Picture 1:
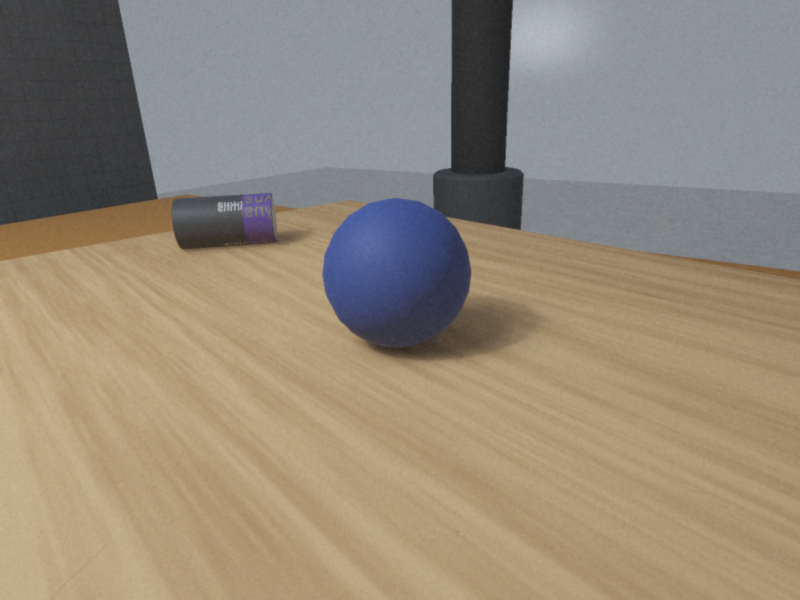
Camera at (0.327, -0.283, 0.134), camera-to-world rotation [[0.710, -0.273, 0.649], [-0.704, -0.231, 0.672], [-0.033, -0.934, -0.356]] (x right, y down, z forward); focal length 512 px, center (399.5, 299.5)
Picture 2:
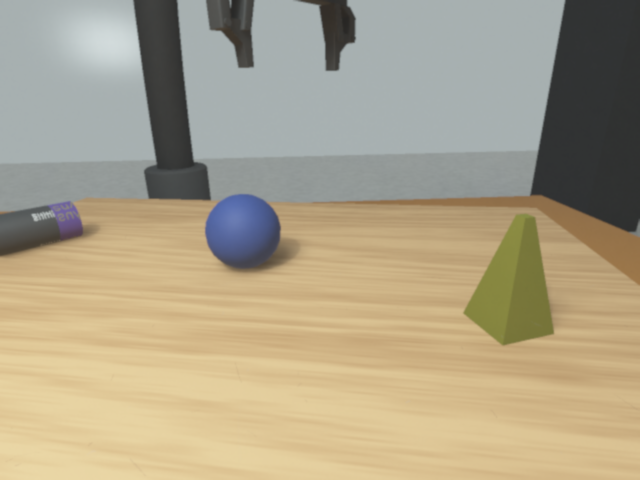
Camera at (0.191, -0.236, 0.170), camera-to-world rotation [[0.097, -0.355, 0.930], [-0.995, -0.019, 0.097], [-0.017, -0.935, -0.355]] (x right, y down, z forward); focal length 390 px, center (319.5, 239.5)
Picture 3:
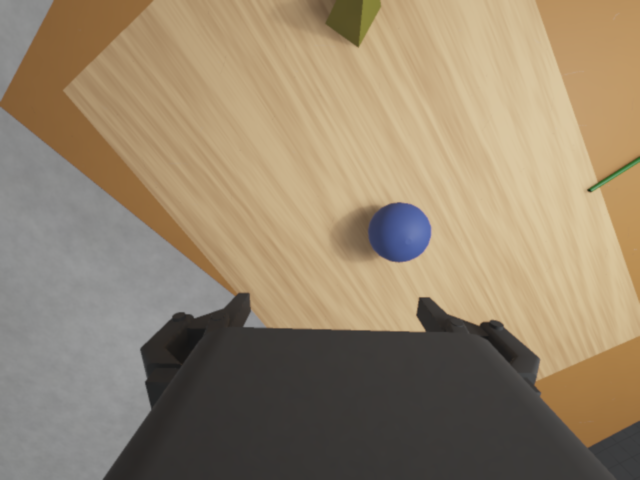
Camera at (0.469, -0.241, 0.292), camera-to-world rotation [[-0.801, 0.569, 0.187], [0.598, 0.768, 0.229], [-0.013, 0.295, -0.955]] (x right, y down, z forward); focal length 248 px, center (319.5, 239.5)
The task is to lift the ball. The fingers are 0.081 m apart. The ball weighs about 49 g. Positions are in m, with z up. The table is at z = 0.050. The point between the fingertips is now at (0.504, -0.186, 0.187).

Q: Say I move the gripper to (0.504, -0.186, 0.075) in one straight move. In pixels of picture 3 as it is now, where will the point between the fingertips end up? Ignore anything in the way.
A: (328, 238)

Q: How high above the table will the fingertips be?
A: 0.025 m

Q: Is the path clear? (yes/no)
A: no

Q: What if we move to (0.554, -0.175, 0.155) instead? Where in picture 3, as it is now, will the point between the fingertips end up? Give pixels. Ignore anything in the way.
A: (279, 329)

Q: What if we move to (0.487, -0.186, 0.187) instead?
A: (363, 285)

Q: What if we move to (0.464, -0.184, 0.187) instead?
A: (407, 261)

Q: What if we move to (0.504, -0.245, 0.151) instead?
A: (269, 196)

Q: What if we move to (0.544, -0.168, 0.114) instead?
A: (303, 296)

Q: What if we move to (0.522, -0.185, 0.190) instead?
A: (305, 329)

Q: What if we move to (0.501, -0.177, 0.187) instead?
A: (349, 312)

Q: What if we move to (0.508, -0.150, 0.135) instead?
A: (356, 303)
